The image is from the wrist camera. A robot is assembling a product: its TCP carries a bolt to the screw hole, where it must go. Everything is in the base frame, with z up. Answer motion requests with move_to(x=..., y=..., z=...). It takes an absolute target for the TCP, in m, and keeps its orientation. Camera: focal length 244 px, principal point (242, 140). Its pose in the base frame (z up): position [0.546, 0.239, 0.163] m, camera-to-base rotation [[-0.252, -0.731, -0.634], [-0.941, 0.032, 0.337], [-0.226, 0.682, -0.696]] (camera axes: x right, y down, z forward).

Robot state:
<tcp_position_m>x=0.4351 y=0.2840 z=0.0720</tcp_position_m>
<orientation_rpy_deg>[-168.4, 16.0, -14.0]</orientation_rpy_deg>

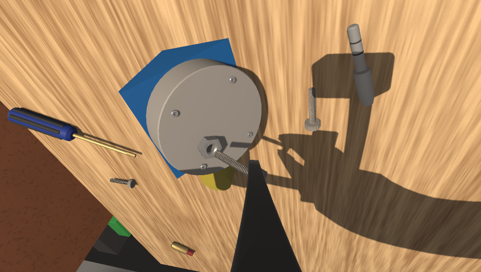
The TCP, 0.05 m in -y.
move_to(x=0.4351, y=0.2340, z=0.0720)
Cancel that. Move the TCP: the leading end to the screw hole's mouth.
move_to(x=0.4326, y=0.2898, z=0.0660)
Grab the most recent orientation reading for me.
[-168.4, 16.0, -14.0]
